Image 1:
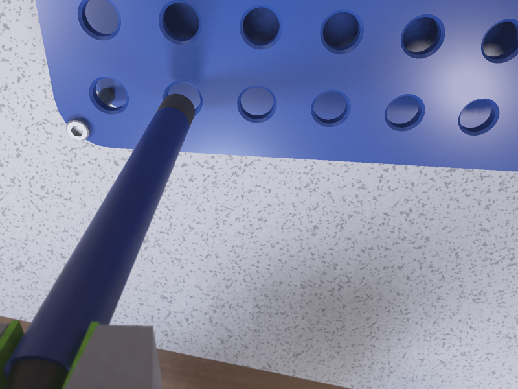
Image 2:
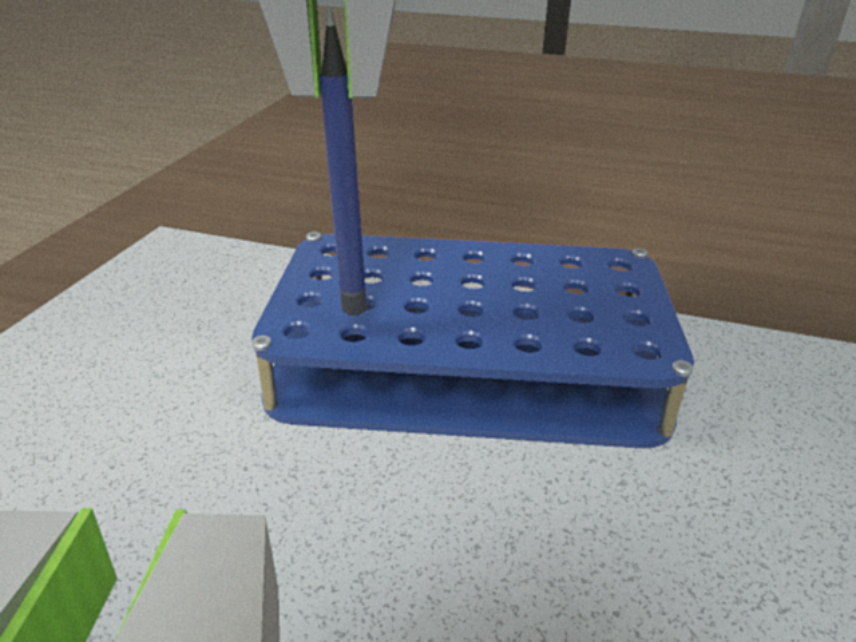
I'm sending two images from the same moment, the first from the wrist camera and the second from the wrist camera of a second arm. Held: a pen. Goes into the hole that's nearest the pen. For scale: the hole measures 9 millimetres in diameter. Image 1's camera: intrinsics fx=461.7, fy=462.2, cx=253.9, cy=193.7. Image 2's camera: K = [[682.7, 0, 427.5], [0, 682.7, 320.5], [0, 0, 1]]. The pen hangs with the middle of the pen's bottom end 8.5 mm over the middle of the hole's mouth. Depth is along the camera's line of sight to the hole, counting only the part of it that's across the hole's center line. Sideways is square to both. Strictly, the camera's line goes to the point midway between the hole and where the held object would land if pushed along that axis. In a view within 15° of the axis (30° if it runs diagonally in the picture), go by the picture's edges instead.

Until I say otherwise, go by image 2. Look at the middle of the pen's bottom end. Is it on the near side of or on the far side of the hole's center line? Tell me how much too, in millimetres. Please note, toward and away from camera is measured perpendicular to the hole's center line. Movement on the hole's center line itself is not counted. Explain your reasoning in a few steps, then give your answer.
Image 2: leading end at (354, 310), hole at (354, 333)
Image 1: leading end at (178, 108), hole at (182, 100)
Let g be the gap along the axis, d the offset away from image 2's camera, and s the offset to the right in image 2
s ≈ 0.5 mm
In image 2 it looks 7.5 mm out along the axis: 0.82 g + 0.57 d = 7.5
In image 1 it looks 2.3 mm out along the axis: 0.39 g - 0.75 d - 0.54 s = 2.3
Solving: g = 8.5 mm, d = 1.0 mm
Final answer: 1.0 mm to the far side

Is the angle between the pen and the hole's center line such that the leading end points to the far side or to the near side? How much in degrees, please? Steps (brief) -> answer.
If it were straight, the pen would be seen about 57° from end-on
It's seen about 57° from end-on
Its tail end leans 57 - 57 = 0°
Final answer: 0°

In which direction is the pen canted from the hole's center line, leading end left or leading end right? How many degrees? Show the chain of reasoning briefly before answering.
Leading end at (354, 310)
50 mm back along its center line: (342, 167)
If it were straight, that would be at (346, 166)
The difference has a component of 4.1 px left
At about 3.45 px/mm, that's 4.1 / 3.45 = 1.2 mm
Its tail end leans asin(1.2 / 50) = 1° that way, so its leading end points right
Final answer: 1° right
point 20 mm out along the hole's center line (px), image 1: (168, 131)
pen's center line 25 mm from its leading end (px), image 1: (155, 156)
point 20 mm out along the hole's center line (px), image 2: (351, 282)
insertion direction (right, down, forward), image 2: [-0.01, 0.83, 0.55]
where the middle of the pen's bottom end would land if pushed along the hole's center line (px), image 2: (355, 331)
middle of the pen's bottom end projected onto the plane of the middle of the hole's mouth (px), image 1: (184, 96)

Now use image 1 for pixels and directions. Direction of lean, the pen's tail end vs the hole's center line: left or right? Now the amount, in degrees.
1° left

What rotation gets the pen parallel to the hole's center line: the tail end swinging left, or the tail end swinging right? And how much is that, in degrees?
1° right
